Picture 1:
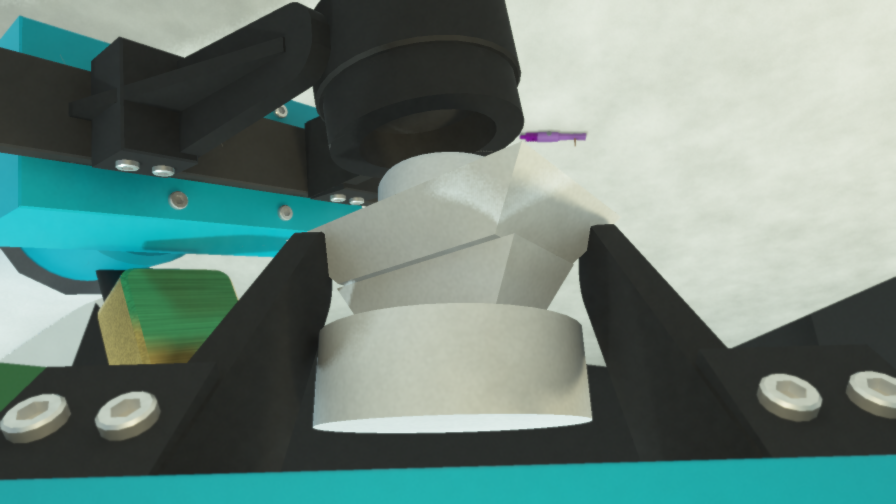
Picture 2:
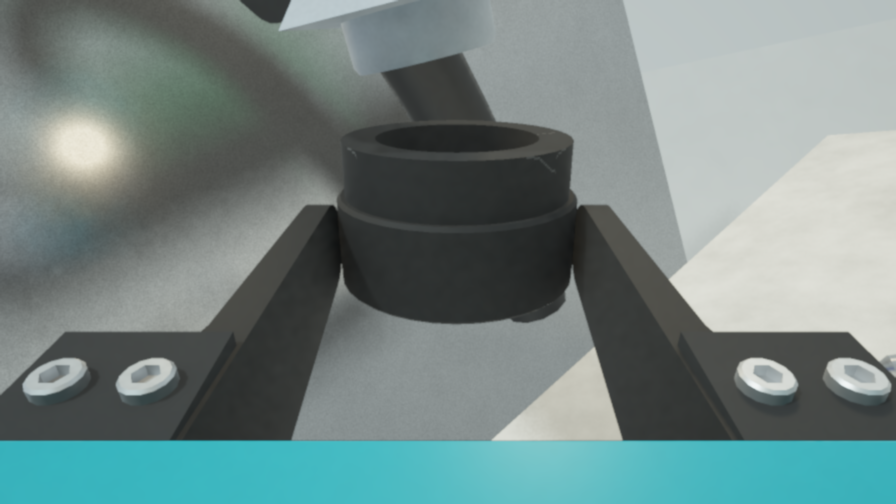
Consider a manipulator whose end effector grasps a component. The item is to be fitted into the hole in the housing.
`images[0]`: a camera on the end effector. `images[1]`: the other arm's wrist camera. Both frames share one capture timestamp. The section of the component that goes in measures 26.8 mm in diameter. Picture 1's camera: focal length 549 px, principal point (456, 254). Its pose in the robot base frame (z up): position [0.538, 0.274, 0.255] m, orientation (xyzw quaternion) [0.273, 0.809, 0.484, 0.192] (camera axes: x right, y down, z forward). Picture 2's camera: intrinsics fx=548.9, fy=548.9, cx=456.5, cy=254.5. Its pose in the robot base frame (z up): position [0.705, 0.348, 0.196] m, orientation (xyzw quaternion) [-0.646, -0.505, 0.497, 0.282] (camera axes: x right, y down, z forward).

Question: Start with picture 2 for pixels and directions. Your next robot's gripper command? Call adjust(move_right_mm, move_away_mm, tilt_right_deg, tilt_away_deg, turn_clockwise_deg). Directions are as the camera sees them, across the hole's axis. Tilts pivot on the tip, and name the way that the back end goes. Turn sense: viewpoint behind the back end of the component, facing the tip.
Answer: adjust(5.5, -7.0, 13, 1, 0)
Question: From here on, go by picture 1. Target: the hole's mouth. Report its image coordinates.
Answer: (428, 142)
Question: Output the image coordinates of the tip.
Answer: (447, 186)
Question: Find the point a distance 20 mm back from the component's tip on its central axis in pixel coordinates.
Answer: (449, 284)
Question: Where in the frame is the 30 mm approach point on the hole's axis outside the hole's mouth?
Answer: (454, 278)
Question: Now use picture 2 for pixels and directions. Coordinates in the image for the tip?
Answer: (426, 58)
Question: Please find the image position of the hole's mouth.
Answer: (457, 136)
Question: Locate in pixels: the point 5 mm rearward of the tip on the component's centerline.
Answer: (419, 29)
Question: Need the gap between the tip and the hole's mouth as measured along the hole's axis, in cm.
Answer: 1.3
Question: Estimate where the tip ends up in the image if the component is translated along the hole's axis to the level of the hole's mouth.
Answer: (427, 130)
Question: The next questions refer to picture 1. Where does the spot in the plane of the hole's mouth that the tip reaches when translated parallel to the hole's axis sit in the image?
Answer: (435, 123)
